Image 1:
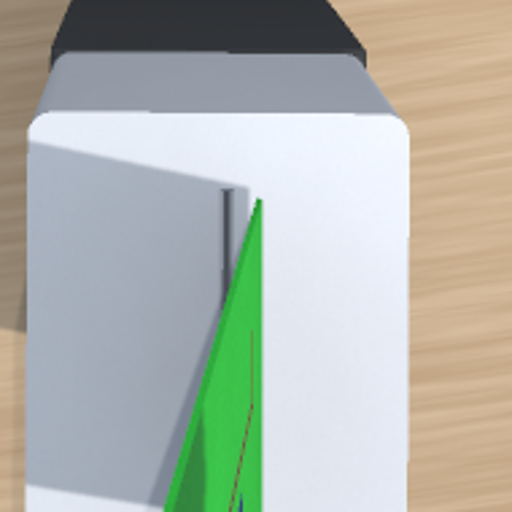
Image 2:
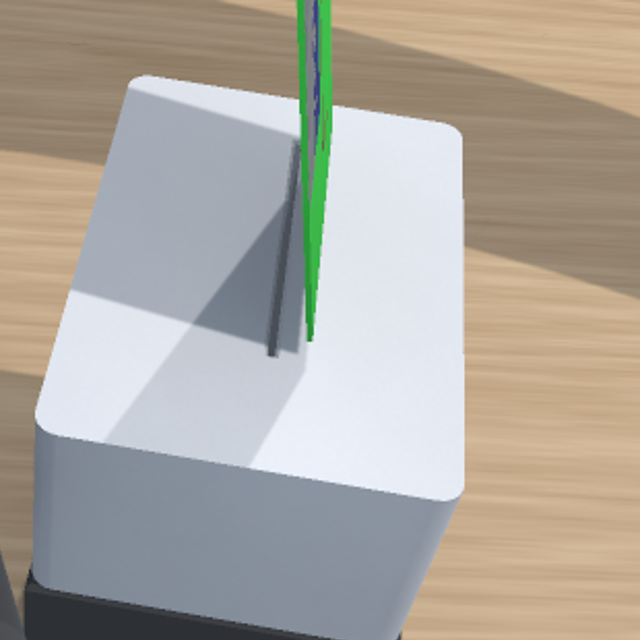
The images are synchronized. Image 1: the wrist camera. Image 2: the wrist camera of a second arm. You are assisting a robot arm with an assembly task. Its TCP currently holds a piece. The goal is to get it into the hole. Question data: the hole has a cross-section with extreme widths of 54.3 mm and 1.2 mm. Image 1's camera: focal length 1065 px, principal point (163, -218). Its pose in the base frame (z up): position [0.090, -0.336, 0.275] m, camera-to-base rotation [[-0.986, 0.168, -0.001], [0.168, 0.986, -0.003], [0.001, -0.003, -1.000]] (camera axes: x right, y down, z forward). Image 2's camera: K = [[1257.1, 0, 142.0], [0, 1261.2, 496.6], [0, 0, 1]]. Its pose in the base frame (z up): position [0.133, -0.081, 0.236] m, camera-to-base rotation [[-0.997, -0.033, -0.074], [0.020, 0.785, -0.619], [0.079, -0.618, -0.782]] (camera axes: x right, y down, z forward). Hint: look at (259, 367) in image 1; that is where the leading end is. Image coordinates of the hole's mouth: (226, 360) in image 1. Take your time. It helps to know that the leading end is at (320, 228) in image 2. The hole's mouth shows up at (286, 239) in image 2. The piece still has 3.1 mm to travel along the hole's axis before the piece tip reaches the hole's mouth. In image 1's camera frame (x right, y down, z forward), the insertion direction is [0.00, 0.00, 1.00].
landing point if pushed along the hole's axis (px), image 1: (257, 357)
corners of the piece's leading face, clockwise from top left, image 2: (326, 135), (331, 135), (313, 336), (307, 336)
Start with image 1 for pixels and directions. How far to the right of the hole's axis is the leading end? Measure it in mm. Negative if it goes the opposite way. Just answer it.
5.1
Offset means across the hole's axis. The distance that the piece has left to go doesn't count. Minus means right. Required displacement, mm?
5.1 mm
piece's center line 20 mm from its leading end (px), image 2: (318, 122)
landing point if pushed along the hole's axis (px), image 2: (316, 242)
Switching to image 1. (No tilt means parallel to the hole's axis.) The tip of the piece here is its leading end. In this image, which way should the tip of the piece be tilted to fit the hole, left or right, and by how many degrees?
Left, 11 degrees
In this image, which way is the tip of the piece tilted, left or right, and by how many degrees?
Right, 11 degrees
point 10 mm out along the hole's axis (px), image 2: (296, 190)
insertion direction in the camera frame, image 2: [-0.08, 0.62, 0.78]
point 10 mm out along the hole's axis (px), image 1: (230, 395)
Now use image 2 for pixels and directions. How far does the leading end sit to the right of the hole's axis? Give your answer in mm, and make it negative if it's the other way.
5.0
